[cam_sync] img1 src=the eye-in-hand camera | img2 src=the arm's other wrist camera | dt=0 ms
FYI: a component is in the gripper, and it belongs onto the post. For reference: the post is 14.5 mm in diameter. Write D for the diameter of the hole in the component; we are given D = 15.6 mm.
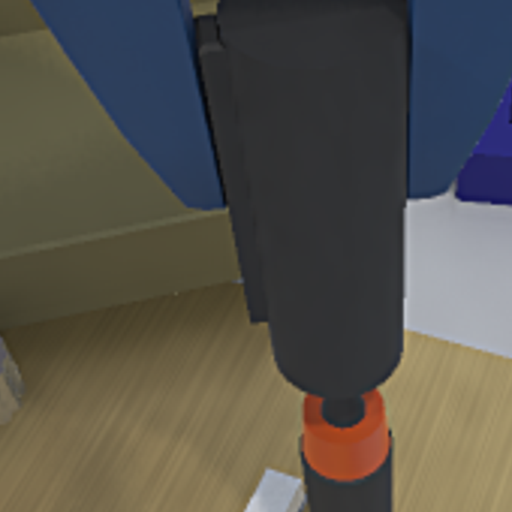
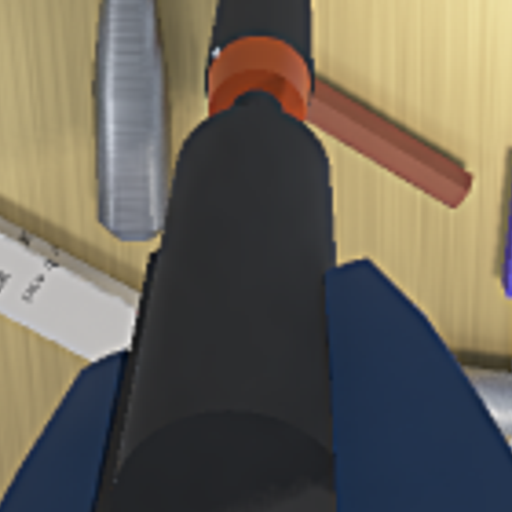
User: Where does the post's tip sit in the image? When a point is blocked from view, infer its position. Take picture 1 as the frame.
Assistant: [341, 384]
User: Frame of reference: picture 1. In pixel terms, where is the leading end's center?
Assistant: [338, 345]
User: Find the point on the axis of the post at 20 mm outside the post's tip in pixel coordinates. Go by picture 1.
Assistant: [334, 300]
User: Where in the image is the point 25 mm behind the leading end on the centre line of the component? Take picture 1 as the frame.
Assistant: [329, 223]
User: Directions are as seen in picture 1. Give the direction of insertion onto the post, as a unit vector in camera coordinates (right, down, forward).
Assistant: [0.00, 0.55, 0.84]
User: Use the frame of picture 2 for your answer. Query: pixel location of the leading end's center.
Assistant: [252, 175]
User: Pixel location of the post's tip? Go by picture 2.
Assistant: [255, 136]
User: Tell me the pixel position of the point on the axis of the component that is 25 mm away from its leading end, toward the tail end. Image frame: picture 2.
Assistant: [245, 292]
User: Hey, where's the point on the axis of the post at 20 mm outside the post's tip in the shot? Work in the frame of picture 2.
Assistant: [249, 215]
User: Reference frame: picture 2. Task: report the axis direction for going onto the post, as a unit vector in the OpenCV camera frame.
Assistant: [0.02, -0.32, 0.95]
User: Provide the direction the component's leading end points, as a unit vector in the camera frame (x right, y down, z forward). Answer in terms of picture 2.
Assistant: [0.02, -0.32, 0.95]
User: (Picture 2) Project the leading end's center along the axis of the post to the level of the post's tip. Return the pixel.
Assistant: [255, 138]
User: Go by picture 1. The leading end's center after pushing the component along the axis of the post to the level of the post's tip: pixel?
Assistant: [341, 385]
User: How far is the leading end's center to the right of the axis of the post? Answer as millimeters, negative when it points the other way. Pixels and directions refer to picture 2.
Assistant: 0
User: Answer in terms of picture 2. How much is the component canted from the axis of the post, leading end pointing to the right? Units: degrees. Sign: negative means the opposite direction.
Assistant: -0.2
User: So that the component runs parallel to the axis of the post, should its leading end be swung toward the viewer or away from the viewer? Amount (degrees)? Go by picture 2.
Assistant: 0.1° toward
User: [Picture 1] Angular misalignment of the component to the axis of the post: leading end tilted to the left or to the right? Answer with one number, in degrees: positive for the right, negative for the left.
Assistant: -0.2
